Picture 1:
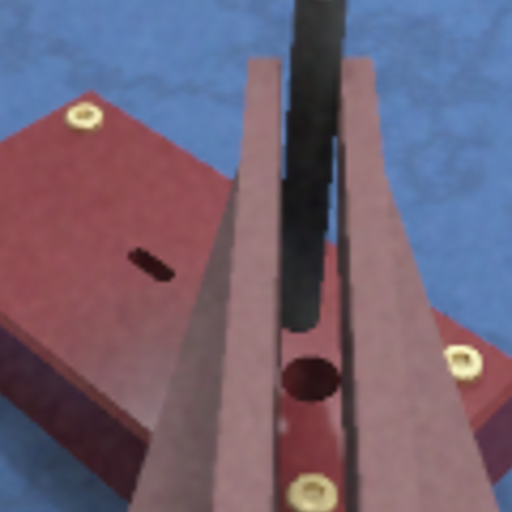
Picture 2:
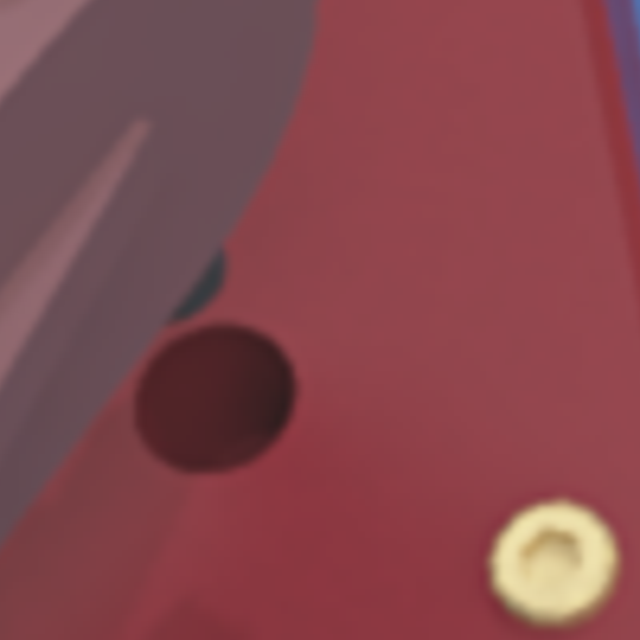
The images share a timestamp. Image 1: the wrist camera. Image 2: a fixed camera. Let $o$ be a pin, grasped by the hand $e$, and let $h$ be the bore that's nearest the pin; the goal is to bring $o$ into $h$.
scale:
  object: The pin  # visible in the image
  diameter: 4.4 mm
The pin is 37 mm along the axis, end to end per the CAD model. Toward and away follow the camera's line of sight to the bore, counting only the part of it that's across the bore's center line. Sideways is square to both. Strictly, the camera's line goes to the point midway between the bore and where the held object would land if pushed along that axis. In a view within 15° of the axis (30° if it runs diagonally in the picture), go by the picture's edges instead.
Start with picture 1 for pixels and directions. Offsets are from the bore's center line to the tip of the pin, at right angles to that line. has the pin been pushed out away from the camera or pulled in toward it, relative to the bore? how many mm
pushed out away from the camera, 1.4 mm
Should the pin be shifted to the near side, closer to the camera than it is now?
Yes
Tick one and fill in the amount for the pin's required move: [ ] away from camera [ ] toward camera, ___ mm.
Toward camera, 1.4 mm
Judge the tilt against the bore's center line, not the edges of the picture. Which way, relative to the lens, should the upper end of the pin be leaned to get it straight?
Toward the lens
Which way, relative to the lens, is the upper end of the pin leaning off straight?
Away from the lens
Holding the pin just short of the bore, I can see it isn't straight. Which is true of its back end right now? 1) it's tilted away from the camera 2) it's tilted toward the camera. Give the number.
1
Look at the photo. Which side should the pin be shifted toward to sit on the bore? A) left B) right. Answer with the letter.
B
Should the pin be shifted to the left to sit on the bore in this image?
No
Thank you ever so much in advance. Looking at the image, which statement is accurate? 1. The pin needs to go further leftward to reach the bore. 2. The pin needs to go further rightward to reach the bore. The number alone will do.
2
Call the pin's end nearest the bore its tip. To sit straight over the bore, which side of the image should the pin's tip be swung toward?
Right
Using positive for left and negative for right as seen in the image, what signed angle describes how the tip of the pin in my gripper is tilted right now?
3.3°
